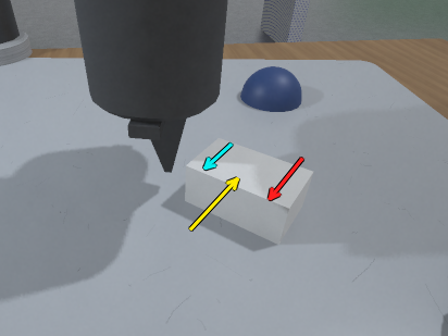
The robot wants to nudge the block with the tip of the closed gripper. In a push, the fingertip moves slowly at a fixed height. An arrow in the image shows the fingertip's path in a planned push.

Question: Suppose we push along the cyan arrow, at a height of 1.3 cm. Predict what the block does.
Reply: It slides, and turns counterclockwise by about 30° (seen from above).
